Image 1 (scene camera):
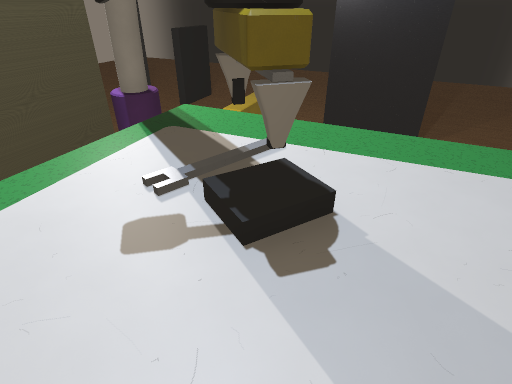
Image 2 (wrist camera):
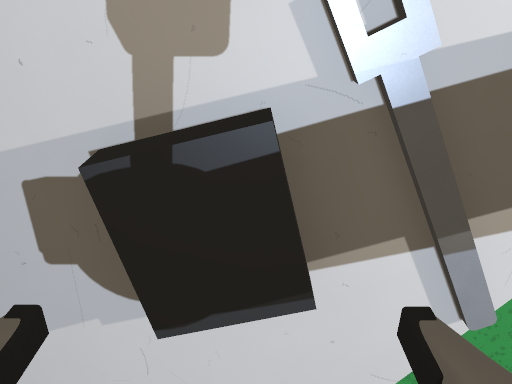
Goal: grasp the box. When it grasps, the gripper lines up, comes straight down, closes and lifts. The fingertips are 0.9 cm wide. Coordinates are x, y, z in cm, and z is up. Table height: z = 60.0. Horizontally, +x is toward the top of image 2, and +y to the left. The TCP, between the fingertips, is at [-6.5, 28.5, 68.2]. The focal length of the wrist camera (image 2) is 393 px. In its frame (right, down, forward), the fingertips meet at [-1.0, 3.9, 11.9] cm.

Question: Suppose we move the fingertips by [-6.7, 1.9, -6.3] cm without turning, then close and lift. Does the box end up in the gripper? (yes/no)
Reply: no

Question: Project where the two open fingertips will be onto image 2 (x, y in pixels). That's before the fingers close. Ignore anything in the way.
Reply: [97, 332] and [303, 333]

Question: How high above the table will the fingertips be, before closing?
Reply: 1.8 cm

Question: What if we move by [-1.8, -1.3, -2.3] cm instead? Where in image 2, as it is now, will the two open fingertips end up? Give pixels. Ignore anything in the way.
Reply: [120, 314] and [405, 315]

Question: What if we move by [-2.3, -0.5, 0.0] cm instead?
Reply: [78, 374] and [404, 376]
